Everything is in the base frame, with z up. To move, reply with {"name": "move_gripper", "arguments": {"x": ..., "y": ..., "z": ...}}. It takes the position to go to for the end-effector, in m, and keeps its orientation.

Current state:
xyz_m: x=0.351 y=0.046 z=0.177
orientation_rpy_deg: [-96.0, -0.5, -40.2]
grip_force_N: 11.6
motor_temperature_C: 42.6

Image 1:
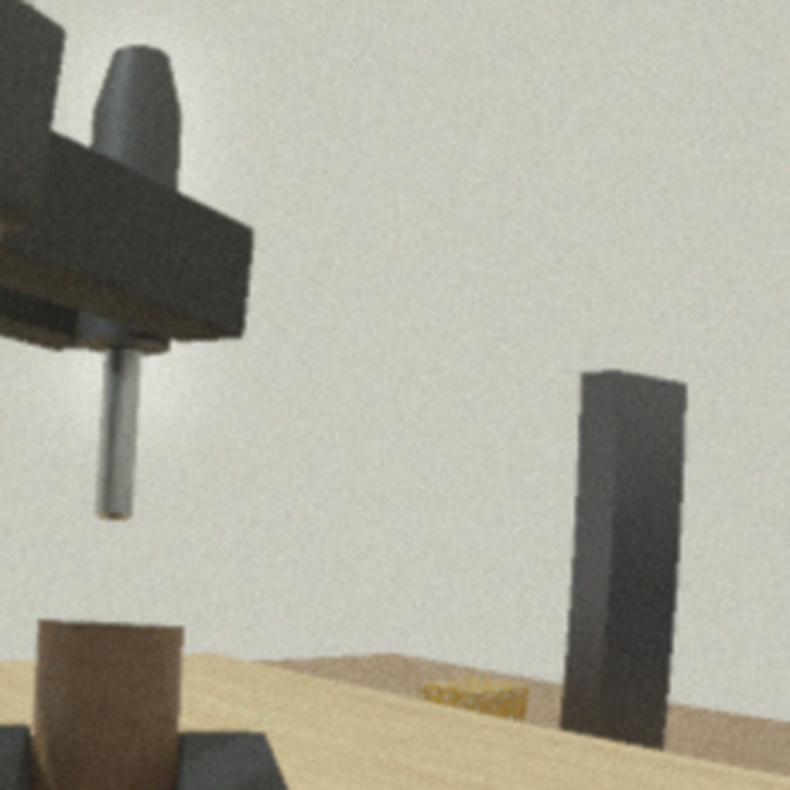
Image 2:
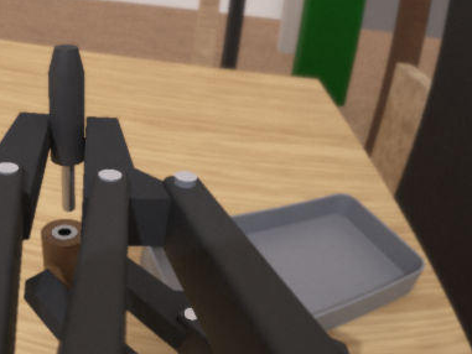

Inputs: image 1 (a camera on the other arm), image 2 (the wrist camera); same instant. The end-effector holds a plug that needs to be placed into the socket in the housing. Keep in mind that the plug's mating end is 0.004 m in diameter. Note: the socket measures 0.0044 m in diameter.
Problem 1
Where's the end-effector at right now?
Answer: x=0.351 y=0.046 z=0.177
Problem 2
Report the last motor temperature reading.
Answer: 42.6 C
